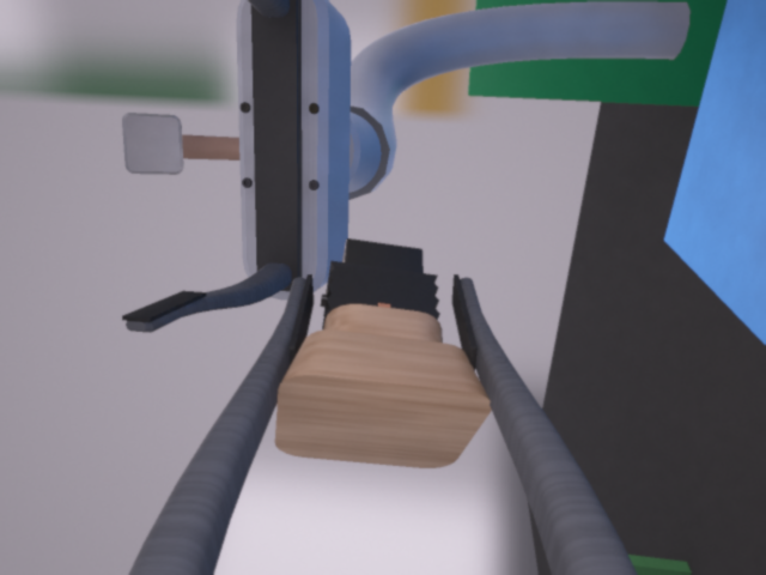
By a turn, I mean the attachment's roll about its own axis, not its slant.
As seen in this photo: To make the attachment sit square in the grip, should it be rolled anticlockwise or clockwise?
Anticlockwise
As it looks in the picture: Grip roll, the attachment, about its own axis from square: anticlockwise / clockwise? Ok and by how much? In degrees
Clockwise, 10°
